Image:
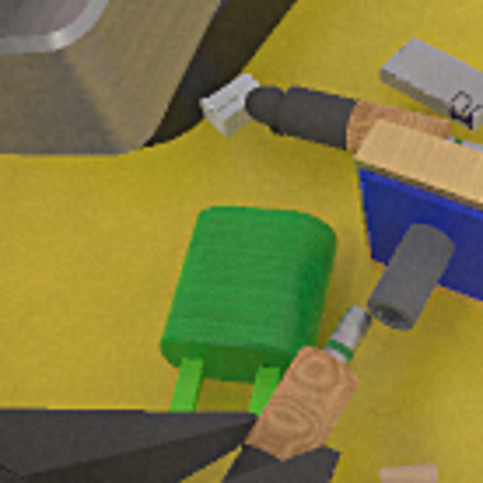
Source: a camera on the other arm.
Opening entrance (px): (389, 314)
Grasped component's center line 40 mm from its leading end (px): (284, 442)
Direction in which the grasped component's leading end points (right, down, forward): [0.44, -0.75, 0.49]
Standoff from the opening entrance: 2.5 mm
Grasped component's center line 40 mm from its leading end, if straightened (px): (287, 443)
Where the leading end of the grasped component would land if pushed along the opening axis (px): (365, 307)

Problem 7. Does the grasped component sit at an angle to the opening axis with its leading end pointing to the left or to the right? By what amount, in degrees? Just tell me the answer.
Right, 1 degree

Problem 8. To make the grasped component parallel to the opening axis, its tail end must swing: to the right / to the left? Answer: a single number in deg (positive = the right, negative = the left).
1

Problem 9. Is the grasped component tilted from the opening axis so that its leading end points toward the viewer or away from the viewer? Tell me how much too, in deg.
Toward, 1 degree
